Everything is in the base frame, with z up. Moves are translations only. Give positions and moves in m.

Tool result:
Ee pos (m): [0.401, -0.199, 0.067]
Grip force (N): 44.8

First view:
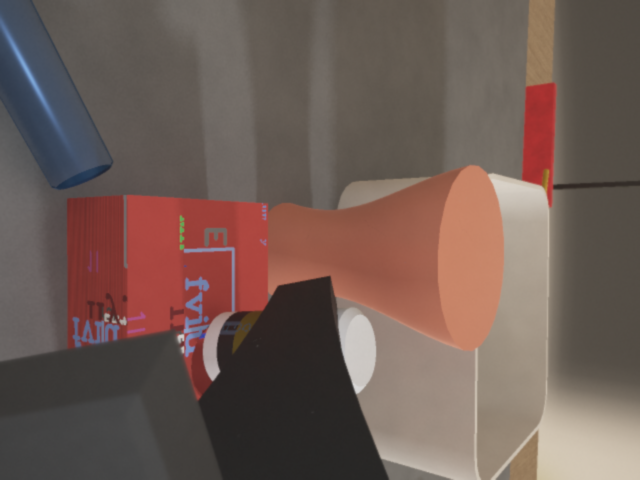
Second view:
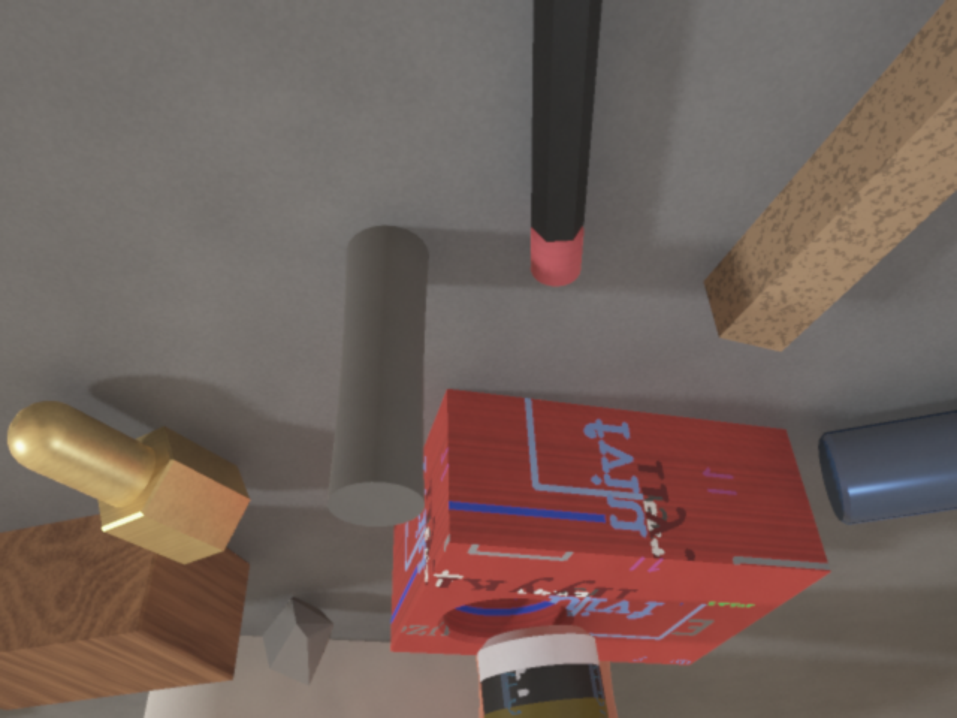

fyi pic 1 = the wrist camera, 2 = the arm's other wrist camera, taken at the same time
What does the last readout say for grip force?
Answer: 44.8 N

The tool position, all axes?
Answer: [0.401, -0.199, 0.067]

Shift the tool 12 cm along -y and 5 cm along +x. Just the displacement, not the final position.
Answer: [0.050, -0.120, 0.000]
